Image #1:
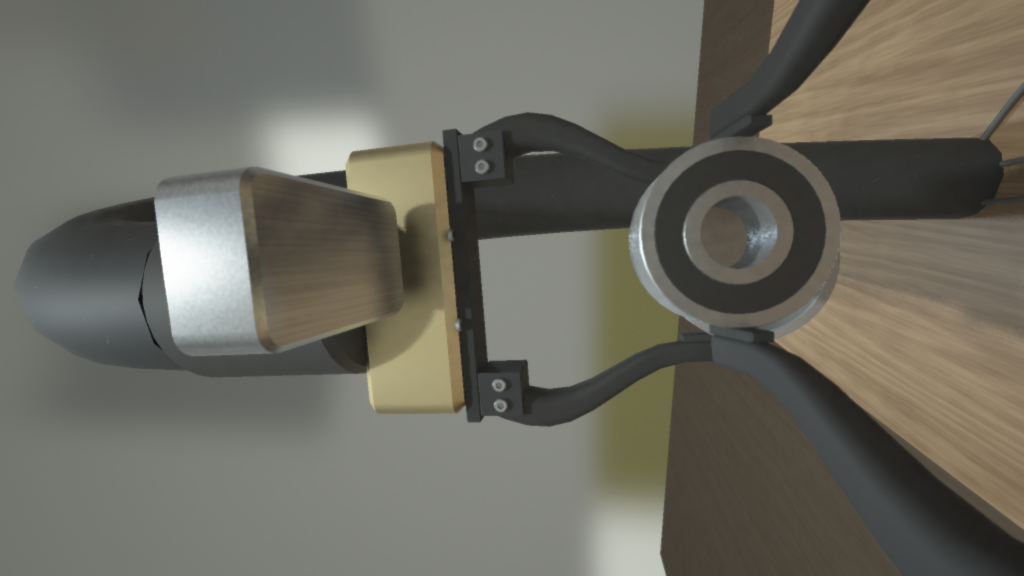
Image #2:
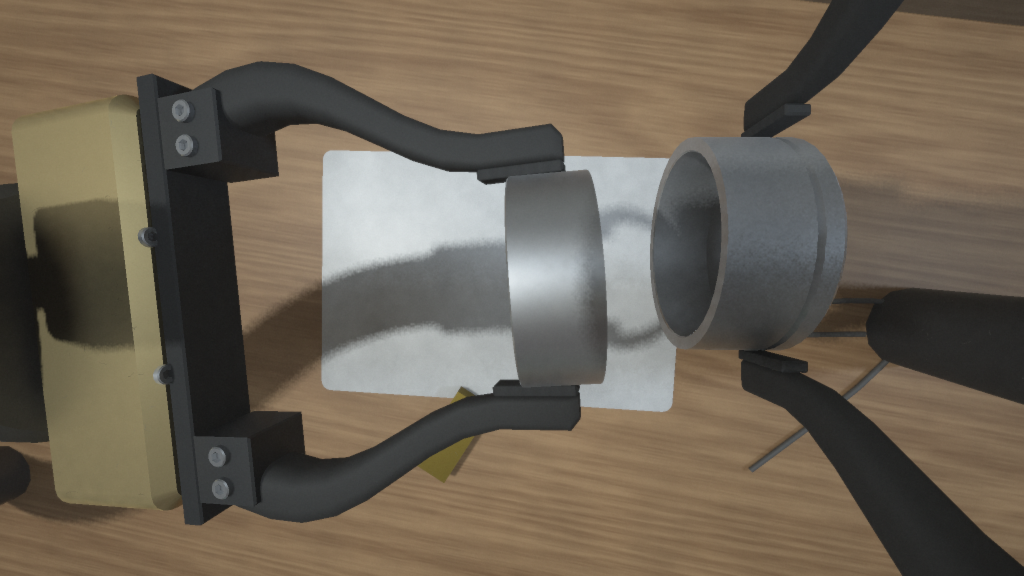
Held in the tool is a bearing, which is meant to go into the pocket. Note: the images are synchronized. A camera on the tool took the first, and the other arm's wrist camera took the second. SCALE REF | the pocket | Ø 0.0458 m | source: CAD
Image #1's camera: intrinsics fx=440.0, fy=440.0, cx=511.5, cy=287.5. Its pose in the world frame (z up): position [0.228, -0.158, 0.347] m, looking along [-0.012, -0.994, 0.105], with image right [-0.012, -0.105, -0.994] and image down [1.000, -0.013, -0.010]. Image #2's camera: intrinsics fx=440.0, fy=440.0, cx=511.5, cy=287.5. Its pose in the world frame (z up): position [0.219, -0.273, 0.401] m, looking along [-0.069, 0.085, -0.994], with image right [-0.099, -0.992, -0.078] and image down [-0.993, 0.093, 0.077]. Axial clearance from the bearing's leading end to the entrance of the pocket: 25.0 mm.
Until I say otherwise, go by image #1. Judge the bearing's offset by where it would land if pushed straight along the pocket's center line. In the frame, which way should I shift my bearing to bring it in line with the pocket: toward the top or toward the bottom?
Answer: bottom

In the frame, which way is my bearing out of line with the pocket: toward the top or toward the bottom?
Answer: top

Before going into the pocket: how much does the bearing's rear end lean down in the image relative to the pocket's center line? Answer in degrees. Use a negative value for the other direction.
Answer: -5

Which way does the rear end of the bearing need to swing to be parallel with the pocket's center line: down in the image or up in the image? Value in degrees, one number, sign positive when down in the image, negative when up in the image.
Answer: 5

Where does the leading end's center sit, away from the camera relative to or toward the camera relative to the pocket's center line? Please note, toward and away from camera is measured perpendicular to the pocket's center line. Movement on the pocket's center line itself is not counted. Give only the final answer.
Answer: toward

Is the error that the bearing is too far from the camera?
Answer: No

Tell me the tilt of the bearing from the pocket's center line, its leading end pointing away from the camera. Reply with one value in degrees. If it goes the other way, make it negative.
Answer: -3

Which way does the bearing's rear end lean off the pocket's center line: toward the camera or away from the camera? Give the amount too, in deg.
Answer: 3 deg away

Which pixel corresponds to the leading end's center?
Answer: (714, 239)

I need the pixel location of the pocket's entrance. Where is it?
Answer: (750, 262)

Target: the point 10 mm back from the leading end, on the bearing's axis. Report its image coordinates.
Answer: (728, 235)

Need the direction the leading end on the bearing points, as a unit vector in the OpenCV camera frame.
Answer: [0.11, -0.01, 0.99]

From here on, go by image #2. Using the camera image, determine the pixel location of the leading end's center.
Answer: (591, 277)

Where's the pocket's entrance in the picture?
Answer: (679, 245)

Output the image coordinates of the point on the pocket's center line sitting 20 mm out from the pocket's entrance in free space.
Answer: (600, 245)

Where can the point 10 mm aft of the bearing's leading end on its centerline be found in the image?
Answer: (544, 280)

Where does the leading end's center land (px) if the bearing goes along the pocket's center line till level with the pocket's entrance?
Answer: (708, 278)

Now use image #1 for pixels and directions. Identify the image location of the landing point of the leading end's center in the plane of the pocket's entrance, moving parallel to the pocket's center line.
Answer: (691, 240)
